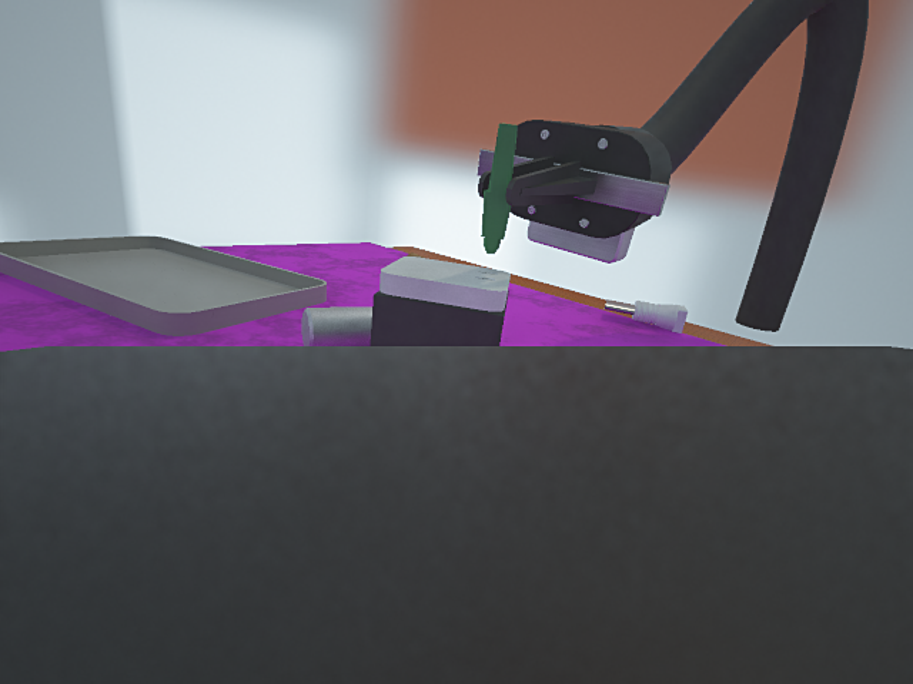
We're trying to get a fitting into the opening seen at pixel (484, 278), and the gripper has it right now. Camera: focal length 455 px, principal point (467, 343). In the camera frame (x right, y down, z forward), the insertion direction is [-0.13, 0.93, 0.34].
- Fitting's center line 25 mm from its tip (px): (497, 200)
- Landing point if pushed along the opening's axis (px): (487, 274)
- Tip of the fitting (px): (490, 253)

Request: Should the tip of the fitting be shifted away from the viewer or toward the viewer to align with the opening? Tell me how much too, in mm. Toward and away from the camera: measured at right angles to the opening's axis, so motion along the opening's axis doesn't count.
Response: Can't tell exactly from this view: somewhere between 19 mm toward and 5 mm toward. I'd look again from closer, or from another side.
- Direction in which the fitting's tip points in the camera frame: [-0.11, 0.87, 0.47]

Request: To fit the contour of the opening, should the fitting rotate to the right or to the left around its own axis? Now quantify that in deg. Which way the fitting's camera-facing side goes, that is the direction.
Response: Can't tell exactly from this view: somewhere between 16 degrees left and 24 degrees right. I'd look again from closer, or from another side.
